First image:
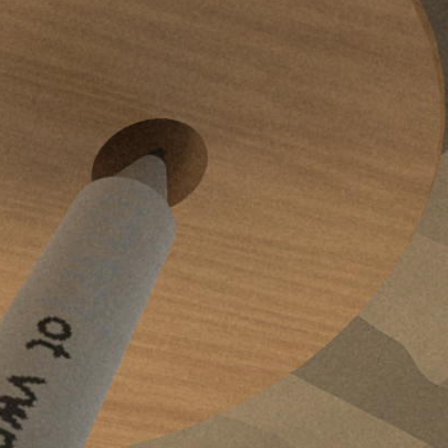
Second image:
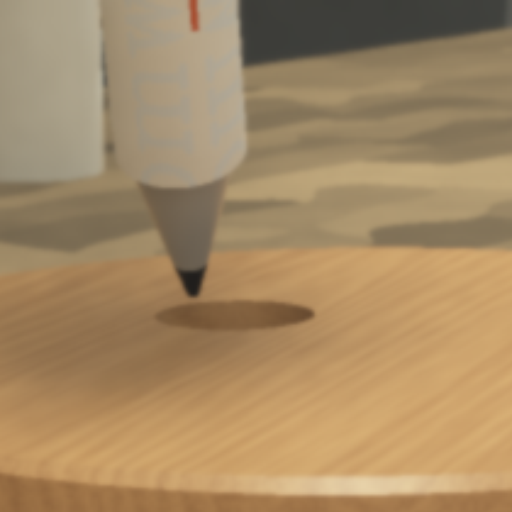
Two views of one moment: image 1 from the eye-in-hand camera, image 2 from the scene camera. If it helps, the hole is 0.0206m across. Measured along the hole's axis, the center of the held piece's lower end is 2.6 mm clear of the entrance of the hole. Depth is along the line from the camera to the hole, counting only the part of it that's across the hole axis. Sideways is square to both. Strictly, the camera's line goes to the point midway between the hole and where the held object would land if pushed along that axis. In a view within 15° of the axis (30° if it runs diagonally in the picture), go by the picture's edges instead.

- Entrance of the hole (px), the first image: [149, 168]
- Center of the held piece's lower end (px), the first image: [159, 151]
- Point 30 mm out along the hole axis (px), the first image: [195, 279]
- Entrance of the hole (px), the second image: [234, 314]
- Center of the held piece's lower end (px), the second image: [193, 294]
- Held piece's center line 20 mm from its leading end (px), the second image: [182, 164]
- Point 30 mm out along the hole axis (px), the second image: [230, 76]
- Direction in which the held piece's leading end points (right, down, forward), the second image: [0.06, 0.71, 0.70]
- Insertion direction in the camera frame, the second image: [0.02, 0.96, 0.29]
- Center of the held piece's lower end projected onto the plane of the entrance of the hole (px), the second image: [193, 314]
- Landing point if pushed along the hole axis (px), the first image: [156, 143]
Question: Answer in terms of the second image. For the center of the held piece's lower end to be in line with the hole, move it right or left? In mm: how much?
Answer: 5.2 mm right
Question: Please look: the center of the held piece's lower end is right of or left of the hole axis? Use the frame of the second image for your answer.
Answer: Left
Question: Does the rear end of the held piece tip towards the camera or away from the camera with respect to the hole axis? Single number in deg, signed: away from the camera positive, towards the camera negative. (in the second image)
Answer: -28
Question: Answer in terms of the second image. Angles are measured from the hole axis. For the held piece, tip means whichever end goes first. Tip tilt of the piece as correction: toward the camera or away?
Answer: As correction, the tip should be tilted 28° toward the camera.
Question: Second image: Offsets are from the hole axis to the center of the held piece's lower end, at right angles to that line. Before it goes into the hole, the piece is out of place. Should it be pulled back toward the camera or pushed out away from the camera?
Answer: Pulled back
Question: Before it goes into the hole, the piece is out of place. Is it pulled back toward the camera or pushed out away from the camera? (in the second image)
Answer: Pushed out
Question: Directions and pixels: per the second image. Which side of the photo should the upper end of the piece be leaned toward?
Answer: The right.
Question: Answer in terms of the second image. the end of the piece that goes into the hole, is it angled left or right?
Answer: right
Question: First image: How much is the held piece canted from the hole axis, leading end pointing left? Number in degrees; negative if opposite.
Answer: -24
